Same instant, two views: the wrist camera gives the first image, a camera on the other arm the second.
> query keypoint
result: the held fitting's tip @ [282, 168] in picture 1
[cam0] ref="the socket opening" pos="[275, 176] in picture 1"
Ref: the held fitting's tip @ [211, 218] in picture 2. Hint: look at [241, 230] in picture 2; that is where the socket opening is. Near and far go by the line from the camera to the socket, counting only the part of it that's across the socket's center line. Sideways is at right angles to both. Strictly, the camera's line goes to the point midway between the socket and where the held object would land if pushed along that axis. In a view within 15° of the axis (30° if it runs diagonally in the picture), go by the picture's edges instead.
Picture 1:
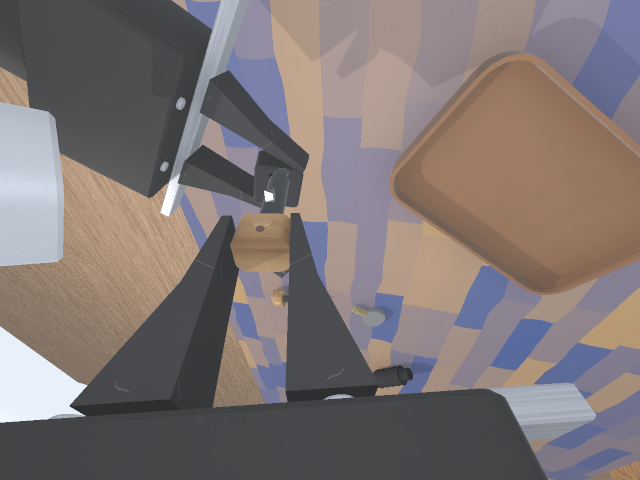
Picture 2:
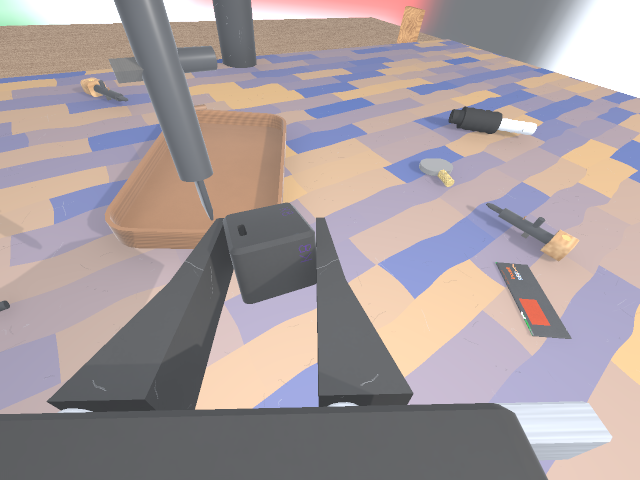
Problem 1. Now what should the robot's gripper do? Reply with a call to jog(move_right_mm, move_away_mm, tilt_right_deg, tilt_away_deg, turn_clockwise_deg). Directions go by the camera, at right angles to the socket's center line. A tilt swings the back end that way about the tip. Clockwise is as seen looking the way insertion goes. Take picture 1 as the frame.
jog(-2.9, 7.0, 4, 1, 11)
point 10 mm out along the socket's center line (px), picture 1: [274, 187]
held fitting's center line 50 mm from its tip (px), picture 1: [266, 234]
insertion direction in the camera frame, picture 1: [-0.07, -0.67, 0.74]
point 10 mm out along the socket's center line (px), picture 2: [233, 196]
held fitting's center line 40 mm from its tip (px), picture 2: [149, 33]
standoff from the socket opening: 4.1 mm
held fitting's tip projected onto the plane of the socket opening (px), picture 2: [214, 231]
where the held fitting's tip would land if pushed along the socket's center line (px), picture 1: [282, 164]
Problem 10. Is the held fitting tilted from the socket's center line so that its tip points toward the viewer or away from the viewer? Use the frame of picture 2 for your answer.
away
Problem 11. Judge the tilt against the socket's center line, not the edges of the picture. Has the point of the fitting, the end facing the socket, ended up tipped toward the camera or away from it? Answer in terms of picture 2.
Away from it
